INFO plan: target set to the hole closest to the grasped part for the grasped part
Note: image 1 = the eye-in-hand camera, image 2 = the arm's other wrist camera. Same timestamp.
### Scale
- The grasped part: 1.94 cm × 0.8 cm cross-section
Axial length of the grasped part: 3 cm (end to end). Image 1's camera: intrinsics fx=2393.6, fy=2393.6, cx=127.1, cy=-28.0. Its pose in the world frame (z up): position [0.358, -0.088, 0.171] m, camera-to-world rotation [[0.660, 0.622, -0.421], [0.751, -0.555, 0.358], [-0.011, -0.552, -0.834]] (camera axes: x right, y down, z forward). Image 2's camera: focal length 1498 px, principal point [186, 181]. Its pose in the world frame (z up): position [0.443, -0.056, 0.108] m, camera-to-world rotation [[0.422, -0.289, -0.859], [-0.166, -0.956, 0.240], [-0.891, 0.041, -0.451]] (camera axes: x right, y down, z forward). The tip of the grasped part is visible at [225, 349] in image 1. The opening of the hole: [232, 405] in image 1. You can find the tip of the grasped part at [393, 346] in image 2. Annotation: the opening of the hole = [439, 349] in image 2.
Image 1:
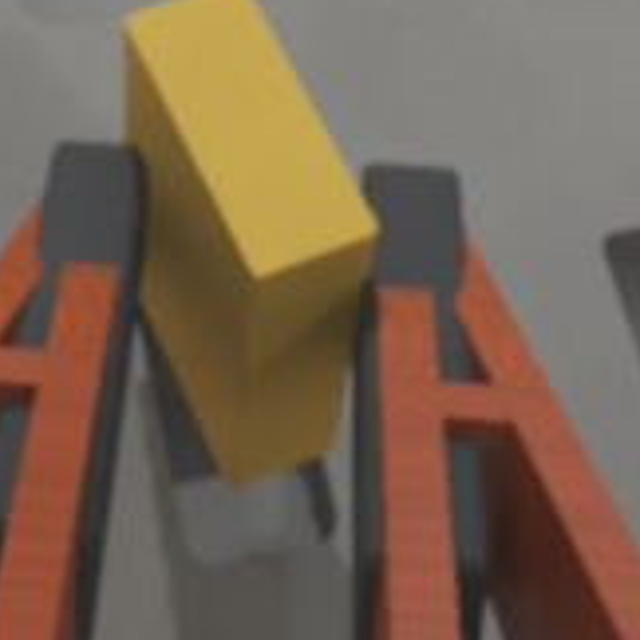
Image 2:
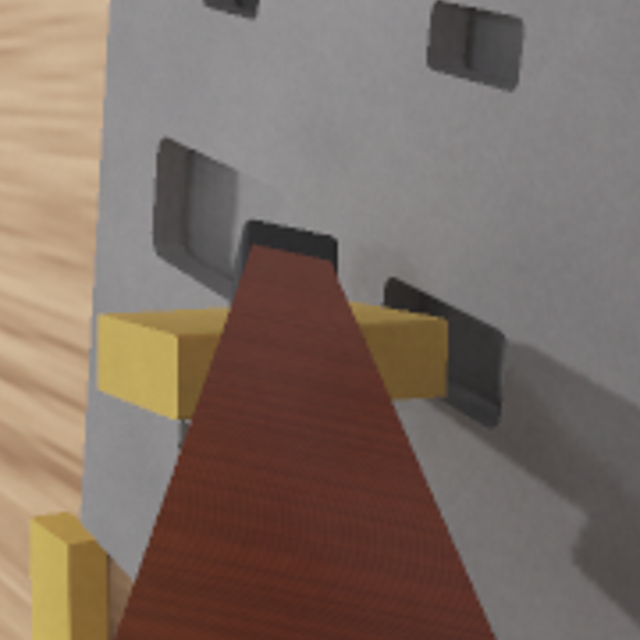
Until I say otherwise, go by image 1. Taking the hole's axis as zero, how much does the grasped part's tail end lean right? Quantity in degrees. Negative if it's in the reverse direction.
1.0
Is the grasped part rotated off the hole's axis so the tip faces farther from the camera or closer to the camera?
closer
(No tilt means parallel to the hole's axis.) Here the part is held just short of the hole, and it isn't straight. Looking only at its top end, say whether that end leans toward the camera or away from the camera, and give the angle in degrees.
Away from the camera, 1.7°
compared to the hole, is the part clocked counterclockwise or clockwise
counterclockwise
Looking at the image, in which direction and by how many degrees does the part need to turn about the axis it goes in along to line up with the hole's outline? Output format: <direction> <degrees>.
clockwise 11.7
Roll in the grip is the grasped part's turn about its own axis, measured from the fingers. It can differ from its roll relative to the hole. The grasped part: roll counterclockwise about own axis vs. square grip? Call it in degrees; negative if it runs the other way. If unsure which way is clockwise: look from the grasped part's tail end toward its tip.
28.1
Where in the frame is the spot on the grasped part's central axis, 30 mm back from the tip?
[247, 125]
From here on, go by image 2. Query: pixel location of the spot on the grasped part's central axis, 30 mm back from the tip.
[139, 364]
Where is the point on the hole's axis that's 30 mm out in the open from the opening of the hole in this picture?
[191, 377]
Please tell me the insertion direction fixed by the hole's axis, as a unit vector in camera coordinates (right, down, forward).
[0.89, -0.04, 0.45]
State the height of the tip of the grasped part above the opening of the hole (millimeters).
4 mm
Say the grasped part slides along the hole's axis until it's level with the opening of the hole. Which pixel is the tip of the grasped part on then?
[425, 342]
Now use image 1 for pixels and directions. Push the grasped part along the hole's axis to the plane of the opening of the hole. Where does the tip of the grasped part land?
[224, 374]
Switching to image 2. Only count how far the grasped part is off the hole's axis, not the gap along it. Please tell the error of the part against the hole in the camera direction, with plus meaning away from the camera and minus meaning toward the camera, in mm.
+2 mm
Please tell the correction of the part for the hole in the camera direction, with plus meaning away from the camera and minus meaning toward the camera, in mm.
-2 mm
